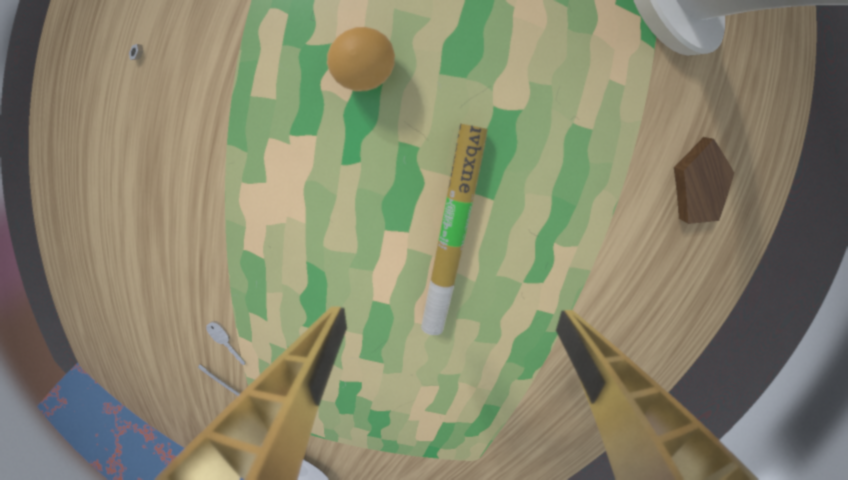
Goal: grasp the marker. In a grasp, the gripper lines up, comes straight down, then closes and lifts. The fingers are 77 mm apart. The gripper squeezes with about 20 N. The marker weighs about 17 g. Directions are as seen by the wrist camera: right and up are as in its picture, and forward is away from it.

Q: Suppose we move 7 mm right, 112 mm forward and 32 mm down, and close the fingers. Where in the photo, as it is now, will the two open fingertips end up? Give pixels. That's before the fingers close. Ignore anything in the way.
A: (395, 322) and (500, 324)

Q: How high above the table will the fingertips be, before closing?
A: 7 mm

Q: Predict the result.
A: It's held firmly, and lifts cleanly.

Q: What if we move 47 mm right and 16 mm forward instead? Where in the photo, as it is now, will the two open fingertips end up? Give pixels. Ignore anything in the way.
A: (472, 308) and (630, 303)

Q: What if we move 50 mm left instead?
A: (230, 308) and (421, 325)
